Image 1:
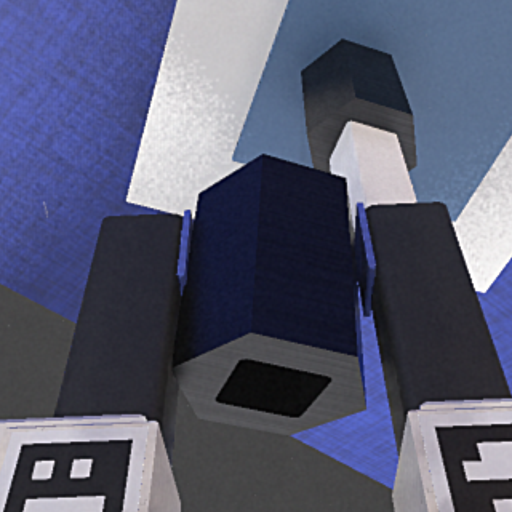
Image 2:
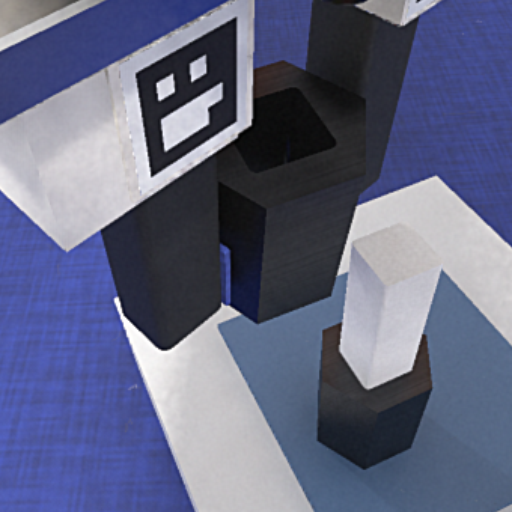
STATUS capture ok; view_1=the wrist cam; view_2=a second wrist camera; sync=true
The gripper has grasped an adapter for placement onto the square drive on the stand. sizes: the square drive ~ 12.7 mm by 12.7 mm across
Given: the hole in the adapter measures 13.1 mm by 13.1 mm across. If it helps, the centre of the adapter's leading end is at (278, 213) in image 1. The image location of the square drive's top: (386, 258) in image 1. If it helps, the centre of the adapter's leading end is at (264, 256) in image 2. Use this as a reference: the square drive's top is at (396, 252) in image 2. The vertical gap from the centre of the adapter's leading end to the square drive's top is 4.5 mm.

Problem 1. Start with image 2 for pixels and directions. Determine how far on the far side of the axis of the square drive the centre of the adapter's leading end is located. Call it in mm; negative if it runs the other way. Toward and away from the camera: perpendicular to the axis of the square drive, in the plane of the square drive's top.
-7.6
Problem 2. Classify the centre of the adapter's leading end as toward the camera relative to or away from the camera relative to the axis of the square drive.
Toward
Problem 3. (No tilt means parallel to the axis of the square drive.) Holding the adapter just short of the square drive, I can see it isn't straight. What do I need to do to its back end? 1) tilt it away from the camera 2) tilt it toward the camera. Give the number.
1
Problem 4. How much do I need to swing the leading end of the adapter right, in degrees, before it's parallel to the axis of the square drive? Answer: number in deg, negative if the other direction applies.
5
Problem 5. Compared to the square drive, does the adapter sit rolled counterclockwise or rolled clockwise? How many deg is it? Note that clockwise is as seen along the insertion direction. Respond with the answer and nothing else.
Clockwise, 1°
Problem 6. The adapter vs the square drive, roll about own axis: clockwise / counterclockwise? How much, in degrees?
Clockwise, 1°
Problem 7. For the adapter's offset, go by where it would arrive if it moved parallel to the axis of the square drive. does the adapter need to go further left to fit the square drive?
no
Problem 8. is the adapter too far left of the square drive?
yes
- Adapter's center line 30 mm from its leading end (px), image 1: (272, 369)
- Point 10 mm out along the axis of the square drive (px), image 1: (394, 295)
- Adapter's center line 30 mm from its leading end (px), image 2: (274, 143)
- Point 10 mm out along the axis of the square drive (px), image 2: (404, 215)
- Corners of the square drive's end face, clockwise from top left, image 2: (350, 241), (405, 219), (445, 263), (386, 287)
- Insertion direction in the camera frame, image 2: [0.10, 0.65, 0.76]
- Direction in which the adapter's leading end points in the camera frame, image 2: [0.03, 0.54, 0.84]
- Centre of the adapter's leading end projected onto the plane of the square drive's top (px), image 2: (265, 272)
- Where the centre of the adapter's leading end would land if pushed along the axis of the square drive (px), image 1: (278, 198)
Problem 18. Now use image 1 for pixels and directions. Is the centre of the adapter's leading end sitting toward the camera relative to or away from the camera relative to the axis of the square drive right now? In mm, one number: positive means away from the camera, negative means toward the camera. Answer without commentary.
-17.6
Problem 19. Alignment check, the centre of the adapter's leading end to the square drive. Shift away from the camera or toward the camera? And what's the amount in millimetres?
Away, 17.6 mm
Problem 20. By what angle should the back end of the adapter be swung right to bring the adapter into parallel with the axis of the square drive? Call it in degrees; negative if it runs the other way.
4
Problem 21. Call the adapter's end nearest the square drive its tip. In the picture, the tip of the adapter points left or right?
right
